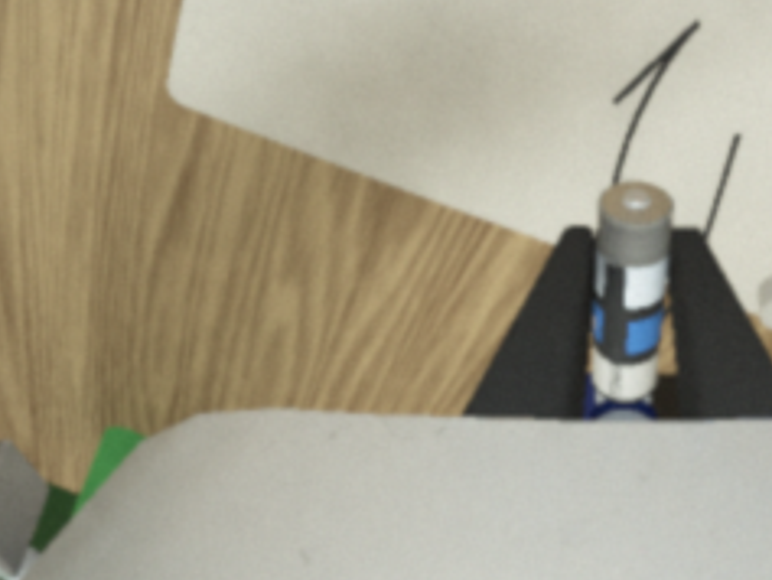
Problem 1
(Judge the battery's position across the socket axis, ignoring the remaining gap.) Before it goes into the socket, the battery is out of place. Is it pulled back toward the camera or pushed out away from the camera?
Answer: Pushed out
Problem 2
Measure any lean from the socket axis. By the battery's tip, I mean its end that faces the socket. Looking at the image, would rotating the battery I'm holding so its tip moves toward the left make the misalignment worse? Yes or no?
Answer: Yes
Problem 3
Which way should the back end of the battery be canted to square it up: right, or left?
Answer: It should be canted left.
